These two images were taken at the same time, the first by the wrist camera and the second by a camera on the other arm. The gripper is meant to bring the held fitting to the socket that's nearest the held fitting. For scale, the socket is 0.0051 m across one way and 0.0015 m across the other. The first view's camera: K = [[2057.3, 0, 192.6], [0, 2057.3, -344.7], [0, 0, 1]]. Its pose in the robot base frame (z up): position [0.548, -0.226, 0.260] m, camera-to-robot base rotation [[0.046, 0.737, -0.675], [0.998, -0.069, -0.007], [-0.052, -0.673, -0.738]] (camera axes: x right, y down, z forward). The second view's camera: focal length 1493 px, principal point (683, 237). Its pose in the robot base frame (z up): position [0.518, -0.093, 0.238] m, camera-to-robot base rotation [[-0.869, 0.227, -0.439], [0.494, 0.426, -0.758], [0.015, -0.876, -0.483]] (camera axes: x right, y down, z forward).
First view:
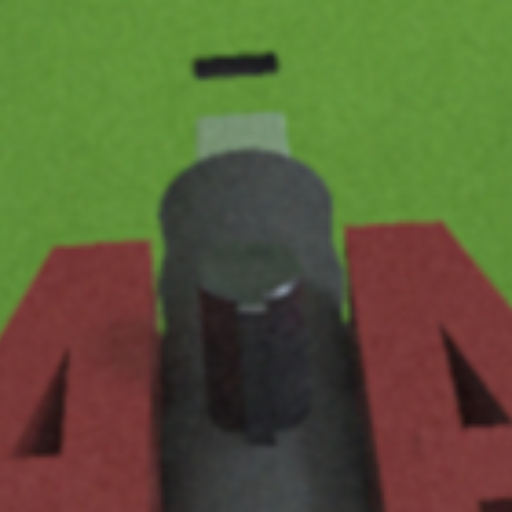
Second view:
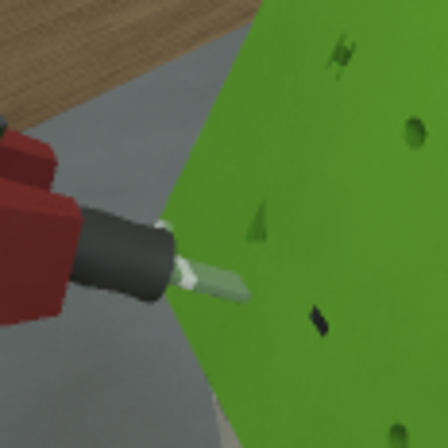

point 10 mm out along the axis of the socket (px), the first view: (241, 151)
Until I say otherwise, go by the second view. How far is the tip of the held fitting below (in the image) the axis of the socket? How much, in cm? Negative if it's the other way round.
-0.1
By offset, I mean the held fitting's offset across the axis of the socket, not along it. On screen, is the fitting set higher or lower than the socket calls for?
higher
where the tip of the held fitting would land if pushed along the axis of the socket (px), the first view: (234, 47)
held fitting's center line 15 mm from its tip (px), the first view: (250, 281)
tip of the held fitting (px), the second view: (242, 289)
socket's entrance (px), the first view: (235, 65)
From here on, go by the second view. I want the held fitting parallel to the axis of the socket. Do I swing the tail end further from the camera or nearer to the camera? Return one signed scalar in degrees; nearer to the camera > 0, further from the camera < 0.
0
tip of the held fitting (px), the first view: (239, 125)
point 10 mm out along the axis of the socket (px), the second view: (230, 297)
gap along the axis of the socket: 0.9 cm
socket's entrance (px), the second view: (319, 321)
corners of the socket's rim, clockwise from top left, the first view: (191, 57), (278, 51), (279, 74), (193, 80)
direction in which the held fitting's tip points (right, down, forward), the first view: [-0.01, -0.27, 0.96]
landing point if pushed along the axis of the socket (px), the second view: (324, 311)
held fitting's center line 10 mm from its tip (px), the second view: (146, 262)
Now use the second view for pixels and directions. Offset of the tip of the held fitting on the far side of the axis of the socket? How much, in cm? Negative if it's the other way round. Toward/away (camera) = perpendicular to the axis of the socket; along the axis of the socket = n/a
0.0
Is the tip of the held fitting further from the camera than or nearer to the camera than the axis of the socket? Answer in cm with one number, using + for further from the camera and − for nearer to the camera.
0.0
